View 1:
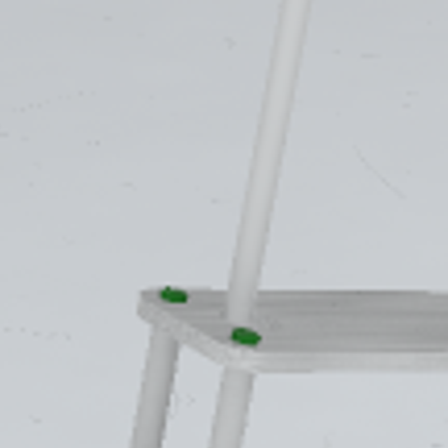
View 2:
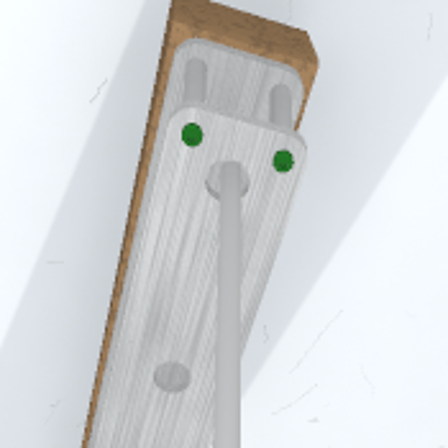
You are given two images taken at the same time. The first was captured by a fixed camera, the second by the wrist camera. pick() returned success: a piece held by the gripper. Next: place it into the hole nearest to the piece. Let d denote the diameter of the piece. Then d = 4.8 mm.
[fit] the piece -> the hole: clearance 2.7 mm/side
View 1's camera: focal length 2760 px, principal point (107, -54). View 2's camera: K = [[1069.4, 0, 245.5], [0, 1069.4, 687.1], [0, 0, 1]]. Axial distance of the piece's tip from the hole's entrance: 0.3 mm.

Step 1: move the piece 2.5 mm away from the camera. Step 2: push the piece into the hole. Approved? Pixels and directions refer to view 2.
Yes. It's already straight, so go ahead.

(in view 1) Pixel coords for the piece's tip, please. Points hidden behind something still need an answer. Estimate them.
(237, 318)

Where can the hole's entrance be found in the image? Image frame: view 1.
(250, 320)

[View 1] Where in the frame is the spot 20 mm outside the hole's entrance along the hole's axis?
(273, 198)

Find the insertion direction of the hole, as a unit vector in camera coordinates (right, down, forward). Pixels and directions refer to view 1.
[-0.17, 0.98, 0.13]

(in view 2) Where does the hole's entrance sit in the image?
(227, 181)

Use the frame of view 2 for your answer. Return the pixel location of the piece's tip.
(231, 171)

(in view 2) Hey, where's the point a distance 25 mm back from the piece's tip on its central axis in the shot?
(230, 234)

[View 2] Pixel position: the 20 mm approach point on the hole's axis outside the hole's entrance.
(226, 231)

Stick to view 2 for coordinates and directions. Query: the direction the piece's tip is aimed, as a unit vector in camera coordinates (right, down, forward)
[0.00, -0.81, 0.59]

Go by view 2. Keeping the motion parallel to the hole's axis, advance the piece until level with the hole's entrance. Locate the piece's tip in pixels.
(231, 170)

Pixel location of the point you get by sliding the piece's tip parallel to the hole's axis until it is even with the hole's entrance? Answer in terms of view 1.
(236, 319)
